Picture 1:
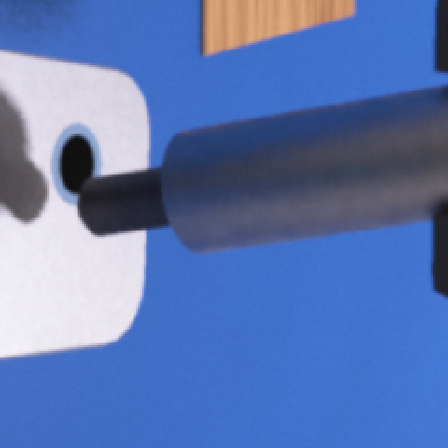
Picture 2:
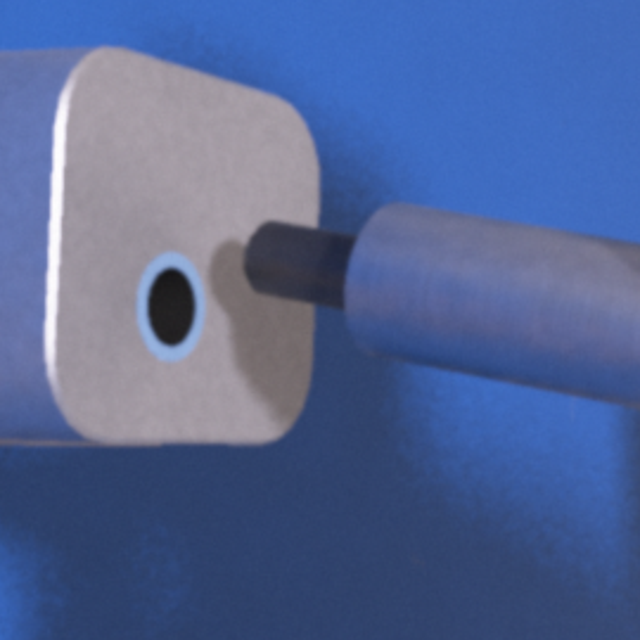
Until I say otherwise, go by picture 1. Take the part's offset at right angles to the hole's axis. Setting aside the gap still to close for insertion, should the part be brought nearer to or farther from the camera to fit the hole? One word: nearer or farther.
farther

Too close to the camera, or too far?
Too close.

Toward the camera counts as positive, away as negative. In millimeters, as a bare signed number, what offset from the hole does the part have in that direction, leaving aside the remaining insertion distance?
4.1

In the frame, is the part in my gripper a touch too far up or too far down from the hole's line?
down

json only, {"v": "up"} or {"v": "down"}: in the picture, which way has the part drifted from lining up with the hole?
{"v": "down"}

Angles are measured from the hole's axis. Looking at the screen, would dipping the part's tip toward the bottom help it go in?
No

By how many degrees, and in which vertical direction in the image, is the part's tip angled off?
9° down

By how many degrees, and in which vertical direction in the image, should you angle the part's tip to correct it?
9° up
